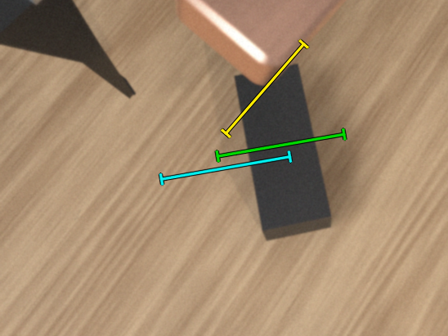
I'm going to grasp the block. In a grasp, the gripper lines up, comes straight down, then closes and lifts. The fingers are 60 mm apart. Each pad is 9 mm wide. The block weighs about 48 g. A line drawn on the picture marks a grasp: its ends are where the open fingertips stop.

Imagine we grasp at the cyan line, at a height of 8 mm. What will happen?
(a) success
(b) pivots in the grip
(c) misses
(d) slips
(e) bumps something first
e
